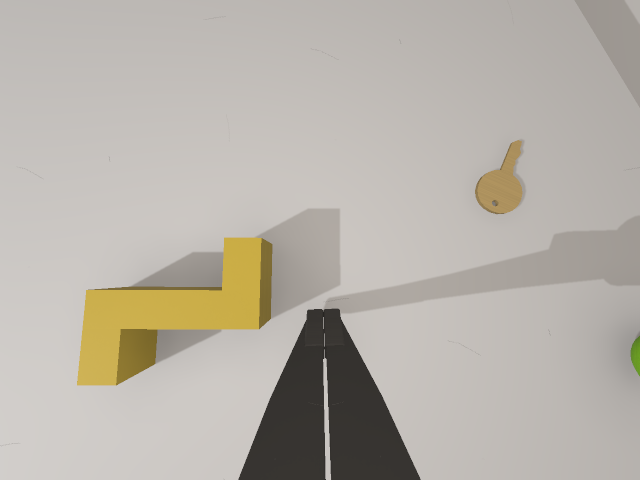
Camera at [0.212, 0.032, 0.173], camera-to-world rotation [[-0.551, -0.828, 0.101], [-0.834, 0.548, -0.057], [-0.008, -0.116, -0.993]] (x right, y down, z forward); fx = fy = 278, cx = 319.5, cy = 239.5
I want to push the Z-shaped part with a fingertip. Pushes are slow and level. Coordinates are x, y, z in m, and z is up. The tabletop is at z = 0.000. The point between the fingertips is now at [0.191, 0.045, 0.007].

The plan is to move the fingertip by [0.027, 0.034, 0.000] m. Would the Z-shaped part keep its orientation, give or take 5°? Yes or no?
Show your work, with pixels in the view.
The push goes from [323, 315] to [248, 308].
In the view, it goes mostly left.
The center of mass is at [187, 305]. Projected to the push's height, it's at [194, 304].
The push's line passes through the center of mass.
Pushing left, through the center of mass, slides it with almost no turn.
Answer: Yes

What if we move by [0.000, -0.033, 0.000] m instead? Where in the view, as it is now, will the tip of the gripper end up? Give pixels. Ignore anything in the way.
[369, 283]

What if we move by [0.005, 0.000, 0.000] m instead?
[319, 308]

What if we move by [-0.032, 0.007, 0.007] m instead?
[345, 375]

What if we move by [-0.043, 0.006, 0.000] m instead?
[356, 386]
